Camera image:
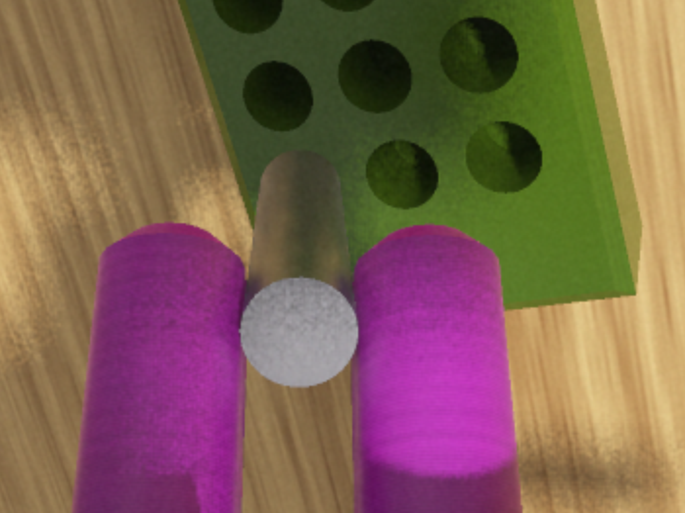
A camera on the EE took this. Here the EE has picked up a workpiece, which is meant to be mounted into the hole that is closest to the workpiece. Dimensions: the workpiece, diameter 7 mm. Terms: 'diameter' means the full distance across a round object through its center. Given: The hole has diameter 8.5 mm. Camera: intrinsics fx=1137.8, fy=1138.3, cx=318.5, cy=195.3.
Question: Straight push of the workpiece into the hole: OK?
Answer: Not yet. Swing the workpiece's tail end 17° left and 8° down in the image, pivoting on its tip. Move the workpiece 1 mm left. Then slide it straight in.
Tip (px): [300, 188]
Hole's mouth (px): [374, 76]
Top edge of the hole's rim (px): [375, 39]
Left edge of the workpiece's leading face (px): [259, 187]
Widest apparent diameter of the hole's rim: 77 px
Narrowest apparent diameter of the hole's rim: 71 px
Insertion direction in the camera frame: [0.29, -0.39, 0.88]
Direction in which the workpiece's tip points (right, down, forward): [-0.01, -0.27, 0.96]
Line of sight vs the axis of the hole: 22°
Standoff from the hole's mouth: 32 mm
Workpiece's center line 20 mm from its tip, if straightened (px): [215, 296]
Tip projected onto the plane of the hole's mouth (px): [386, 79]
